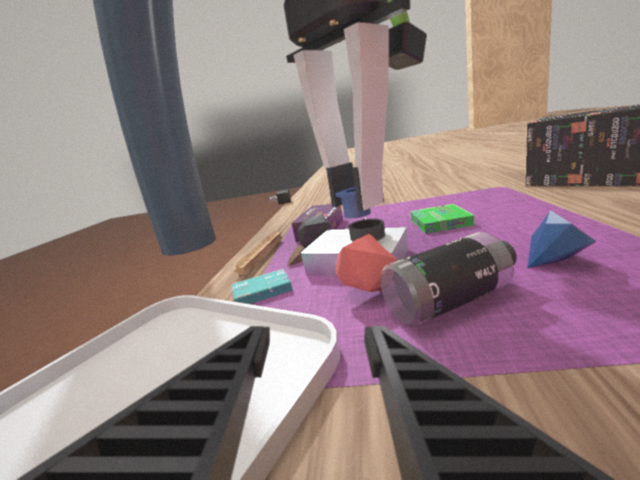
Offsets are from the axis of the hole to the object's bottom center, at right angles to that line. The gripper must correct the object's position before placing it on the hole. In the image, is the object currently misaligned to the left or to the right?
To the left
